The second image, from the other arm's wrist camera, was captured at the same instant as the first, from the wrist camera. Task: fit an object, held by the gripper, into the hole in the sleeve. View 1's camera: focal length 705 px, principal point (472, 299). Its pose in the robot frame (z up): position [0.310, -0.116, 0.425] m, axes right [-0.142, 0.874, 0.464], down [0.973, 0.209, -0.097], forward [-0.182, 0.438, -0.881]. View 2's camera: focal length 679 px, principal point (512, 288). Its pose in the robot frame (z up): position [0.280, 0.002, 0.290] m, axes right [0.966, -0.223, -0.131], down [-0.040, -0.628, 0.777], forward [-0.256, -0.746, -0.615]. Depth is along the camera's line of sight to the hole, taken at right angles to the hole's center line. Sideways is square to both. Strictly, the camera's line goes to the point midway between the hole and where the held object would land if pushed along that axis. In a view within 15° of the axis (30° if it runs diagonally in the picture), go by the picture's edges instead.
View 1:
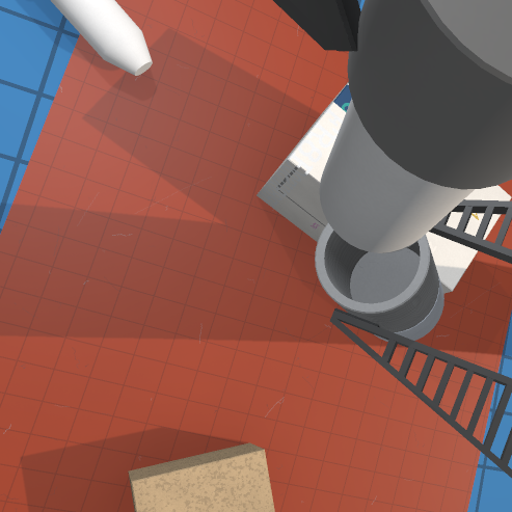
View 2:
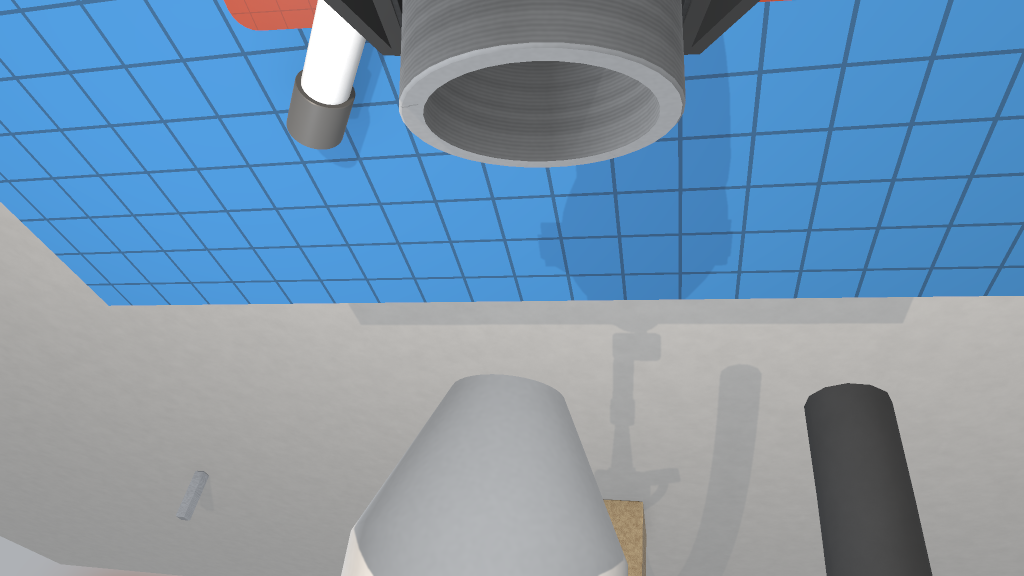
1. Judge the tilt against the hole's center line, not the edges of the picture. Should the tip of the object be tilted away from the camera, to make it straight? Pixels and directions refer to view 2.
No

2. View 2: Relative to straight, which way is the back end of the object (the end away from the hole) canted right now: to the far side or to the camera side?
Camera side

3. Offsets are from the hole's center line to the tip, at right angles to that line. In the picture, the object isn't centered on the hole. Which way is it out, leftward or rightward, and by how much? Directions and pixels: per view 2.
Leftward, 3.9 mm

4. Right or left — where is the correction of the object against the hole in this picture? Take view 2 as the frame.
Right

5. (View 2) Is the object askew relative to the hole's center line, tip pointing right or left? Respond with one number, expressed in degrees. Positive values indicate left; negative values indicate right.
-6

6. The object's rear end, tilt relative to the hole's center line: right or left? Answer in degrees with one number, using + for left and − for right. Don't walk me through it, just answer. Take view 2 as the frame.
6

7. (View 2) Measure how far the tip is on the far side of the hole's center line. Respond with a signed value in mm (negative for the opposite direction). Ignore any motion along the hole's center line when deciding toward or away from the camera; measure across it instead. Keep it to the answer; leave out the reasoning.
-2.9

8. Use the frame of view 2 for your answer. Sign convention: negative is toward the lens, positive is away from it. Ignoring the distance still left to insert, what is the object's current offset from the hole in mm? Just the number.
-2.9
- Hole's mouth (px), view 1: (372, 256)
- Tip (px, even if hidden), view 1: (366, 213)
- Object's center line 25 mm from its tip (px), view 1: (386, 185)
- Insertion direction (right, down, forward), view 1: [0.02, 0.19, 0.98]
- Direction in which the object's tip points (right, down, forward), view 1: [-0.32, 0.15, 0.94]
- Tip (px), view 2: (508, 396)
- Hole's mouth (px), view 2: (540, 119)
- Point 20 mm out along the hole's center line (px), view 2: (541, 272)
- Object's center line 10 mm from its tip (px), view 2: (497, 483)
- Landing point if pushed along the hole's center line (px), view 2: (509, 110)
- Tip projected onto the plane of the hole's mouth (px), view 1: (385, 248)
